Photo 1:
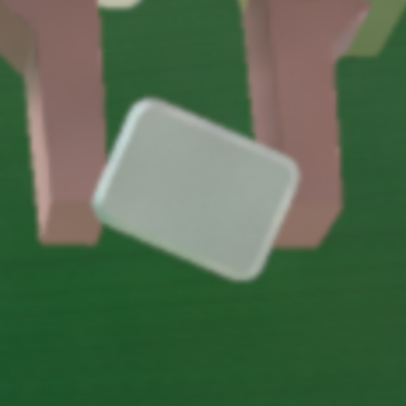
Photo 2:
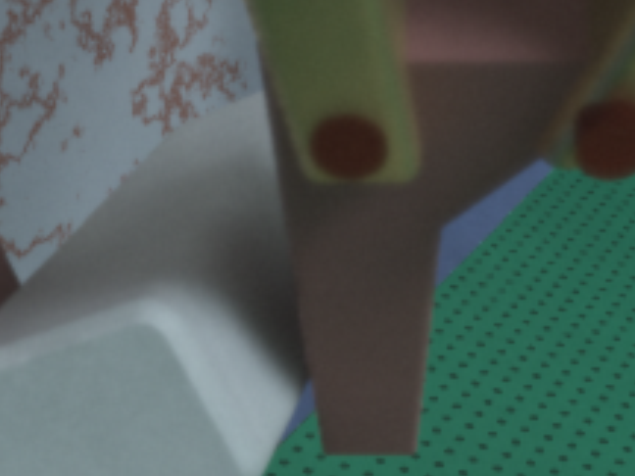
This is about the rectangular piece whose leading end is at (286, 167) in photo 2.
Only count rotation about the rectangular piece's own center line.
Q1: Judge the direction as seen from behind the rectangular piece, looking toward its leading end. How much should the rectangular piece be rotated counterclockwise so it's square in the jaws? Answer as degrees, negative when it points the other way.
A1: -22.3
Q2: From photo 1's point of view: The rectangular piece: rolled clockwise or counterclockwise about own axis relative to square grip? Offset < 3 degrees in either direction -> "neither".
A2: Clockwise
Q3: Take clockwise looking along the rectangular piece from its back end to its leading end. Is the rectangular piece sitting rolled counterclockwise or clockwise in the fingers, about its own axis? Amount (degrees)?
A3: 22.3 degrees counterclockwise
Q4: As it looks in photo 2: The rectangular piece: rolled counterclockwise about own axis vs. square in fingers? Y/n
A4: Yes
